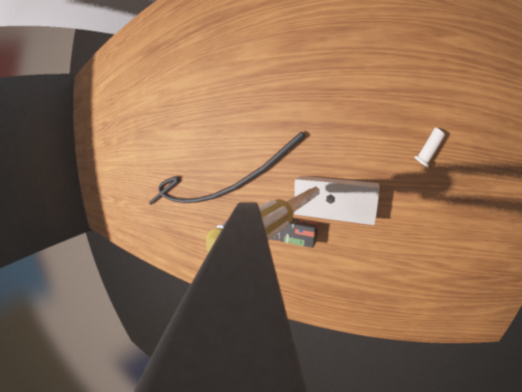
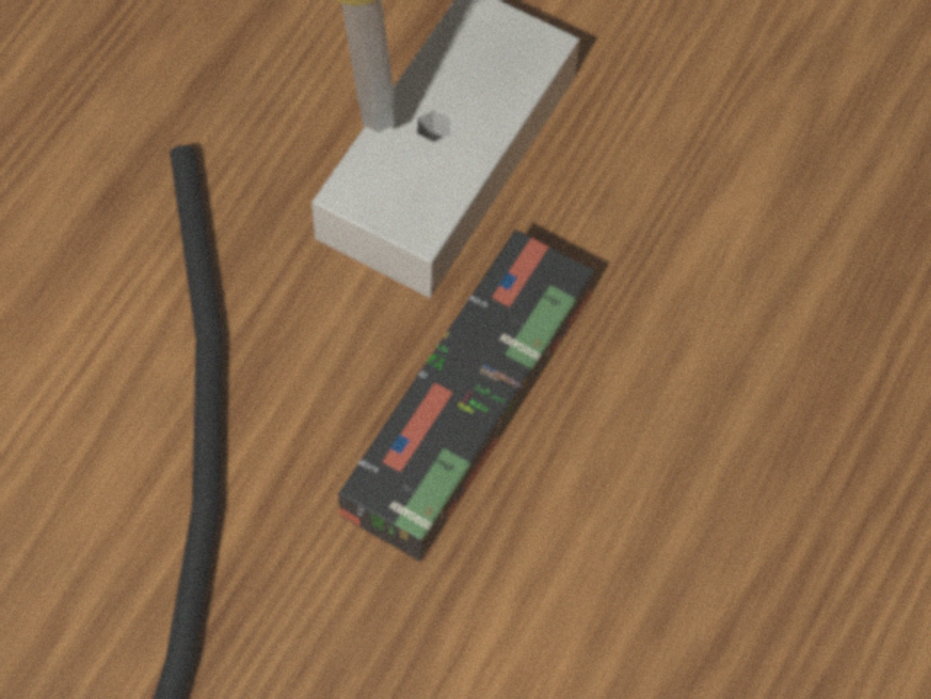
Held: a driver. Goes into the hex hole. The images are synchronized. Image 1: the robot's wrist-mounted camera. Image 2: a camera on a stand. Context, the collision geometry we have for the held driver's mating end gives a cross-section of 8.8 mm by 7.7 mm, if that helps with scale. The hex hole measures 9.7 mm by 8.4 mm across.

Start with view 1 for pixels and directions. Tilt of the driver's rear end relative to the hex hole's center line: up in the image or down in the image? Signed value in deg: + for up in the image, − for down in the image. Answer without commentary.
0.6
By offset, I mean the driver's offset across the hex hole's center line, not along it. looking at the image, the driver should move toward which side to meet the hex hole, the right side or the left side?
the right side
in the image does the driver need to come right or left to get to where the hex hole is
right
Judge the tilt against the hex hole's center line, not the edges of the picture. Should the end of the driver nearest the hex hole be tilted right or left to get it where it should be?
left
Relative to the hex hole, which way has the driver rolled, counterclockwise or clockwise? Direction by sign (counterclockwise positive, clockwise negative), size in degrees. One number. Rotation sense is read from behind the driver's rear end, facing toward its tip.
-0.4
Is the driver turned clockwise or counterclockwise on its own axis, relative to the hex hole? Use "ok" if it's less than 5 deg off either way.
ok
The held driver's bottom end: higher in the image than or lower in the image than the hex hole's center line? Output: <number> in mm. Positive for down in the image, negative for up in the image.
-8.8
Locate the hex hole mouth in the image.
(330, 199)
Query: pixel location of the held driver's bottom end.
(315, 190)
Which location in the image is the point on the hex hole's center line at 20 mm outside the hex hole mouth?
(326, 205)
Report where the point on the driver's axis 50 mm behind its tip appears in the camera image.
(290, 206)
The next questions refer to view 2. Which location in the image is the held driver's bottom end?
(379, 118)
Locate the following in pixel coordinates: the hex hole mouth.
(433, 126)
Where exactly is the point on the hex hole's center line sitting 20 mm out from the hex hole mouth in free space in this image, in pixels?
(434, 81)
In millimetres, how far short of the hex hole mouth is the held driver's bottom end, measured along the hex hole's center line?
11.6 mm
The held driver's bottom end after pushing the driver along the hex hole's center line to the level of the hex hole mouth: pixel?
(379, 143)
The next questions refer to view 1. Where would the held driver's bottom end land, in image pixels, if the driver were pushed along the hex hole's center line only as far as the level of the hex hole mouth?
(318, 188)
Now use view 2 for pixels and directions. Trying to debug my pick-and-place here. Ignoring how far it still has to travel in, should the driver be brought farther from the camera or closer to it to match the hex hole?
Farther
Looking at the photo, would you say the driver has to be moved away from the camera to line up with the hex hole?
Yes
